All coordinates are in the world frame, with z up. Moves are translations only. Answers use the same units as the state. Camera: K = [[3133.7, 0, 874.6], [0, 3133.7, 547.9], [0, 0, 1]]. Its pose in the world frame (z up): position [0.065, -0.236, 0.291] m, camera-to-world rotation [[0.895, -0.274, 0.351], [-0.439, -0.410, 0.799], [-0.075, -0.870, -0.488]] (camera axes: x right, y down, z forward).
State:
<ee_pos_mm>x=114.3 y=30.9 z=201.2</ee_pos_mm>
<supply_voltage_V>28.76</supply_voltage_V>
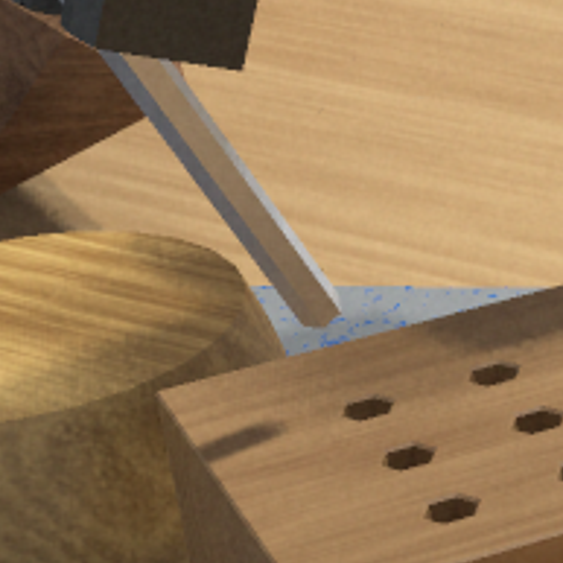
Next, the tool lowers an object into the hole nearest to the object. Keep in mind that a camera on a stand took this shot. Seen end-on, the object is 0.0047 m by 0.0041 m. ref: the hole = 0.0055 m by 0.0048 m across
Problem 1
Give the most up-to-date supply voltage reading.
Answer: 28.76 V
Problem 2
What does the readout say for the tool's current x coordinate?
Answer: 114.3 mm
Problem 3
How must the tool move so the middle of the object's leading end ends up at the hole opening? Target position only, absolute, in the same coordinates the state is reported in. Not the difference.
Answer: x=117.0 y=30.8 z=189.9
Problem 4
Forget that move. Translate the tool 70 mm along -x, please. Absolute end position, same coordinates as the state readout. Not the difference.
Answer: x=44.3 y=30.9 z=201.2
